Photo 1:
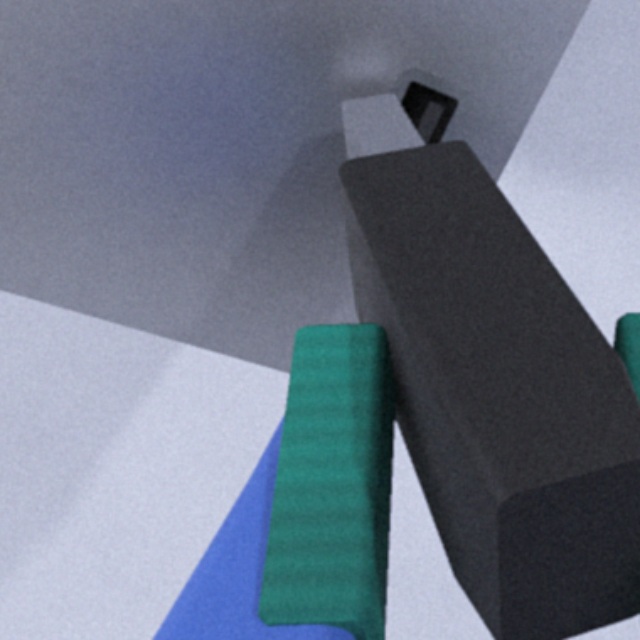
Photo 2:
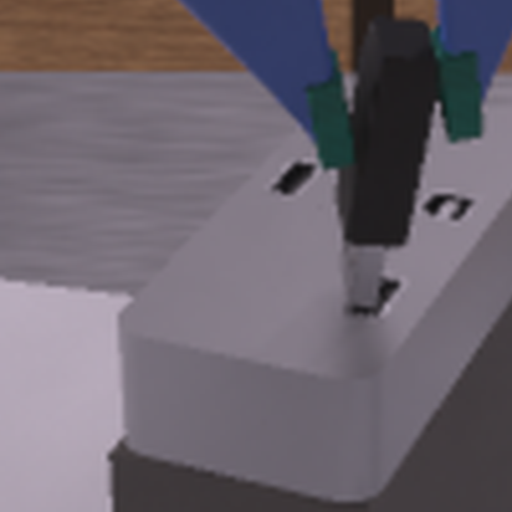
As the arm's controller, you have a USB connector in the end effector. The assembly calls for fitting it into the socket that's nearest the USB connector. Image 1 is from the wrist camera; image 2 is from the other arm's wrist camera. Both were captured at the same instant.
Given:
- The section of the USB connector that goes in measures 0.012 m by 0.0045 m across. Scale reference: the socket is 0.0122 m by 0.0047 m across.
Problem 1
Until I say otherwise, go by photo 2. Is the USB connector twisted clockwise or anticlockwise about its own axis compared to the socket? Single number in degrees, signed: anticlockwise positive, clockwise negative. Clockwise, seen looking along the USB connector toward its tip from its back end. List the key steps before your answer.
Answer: Across its tip, its midline runs from (343, 284) to (371, 285)
Matched to the socket, that would run from (344, 280) to (370, 289)
So it's rolled about 30° anticlockwise
So: +30

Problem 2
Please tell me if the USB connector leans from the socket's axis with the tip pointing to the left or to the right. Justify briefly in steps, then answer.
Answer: Tip at (357, 285)
30 mm back along its center line: (389, 121)
If it were straight, that would be at (358, 112)
The difference has a component of 30.4 px to the right
At about 6.65 px/mm, that's 30.4 / 6.65 = 4.6 mm
Its back end leans asin(4.6 / 30) = 9° that way, so its tip points to the left
So: Left

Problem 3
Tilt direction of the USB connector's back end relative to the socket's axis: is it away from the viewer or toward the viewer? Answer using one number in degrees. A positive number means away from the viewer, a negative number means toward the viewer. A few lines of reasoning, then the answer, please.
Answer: If it were straight, the USB connector would be seen about 60° from end-on
It's seen about 56° from end-on
Its back end leans 60 - 56 = 4° toward the viewer, so its tip points away from the viewer
So: -4

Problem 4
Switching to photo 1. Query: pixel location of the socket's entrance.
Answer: (406, 151)

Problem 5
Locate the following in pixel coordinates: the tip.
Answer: (374, 161)

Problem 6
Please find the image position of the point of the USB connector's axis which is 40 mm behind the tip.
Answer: (547, 499)

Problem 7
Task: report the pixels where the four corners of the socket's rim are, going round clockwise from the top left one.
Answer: (411, 79), (460, 100), (402, 219), (355, 201)

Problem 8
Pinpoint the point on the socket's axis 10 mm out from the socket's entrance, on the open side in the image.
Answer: (420, 198)

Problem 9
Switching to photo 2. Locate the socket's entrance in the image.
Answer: (376, 296)

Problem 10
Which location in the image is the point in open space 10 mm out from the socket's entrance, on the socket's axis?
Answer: (377, 241)

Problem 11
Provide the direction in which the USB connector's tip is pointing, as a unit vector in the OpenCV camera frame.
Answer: [-0.13, 0.78, 0.61]

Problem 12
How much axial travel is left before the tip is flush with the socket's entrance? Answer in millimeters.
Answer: 2.1 mm

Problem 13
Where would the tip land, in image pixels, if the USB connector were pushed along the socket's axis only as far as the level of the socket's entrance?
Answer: (357, 296)

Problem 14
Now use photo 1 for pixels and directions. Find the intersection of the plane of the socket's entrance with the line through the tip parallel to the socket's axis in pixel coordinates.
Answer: (372, 152)

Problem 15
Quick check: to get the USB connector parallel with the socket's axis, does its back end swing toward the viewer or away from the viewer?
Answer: Toward

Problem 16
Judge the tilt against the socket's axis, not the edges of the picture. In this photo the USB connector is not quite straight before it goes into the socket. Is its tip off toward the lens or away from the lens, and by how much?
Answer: Toward the lens, 7°
